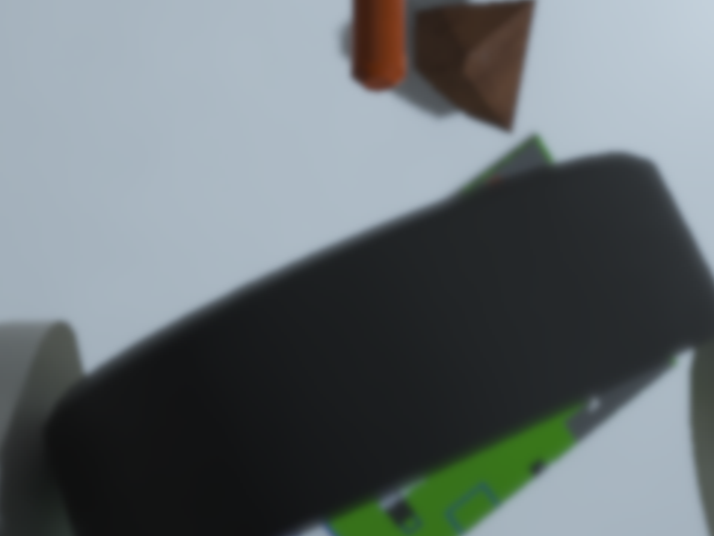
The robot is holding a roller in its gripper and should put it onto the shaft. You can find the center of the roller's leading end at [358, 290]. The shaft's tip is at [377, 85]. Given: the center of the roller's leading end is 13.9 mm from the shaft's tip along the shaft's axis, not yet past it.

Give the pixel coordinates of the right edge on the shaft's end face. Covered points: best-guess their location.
[394, 85]
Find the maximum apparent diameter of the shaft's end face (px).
32 px
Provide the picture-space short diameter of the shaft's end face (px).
15 px
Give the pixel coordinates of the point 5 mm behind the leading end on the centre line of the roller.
[393, 375]
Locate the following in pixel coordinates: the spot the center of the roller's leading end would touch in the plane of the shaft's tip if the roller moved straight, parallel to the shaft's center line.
[358, 72]
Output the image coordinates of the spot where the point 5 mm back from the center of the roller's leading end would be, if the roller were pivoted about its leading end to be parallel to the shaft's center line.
[358, 380]
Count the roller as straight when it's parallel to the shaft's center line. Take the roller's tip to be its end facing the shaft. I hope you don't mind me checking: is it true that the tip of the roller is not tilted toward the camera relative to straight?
No
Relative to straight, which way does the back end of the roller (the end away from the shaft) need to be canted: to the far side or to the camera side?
Camera side
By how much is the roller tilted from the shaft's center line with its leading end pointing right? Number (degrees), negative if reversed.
-23
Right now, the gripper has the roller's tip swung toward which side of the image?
Left
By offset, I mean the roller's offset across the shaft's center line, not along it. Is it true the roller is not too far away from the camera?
Yes
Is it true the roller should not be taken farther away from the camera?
No
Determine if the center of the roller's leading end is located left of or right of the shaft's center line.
Left
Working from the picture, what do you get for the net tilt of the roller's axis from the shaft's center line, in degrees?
25 degrees
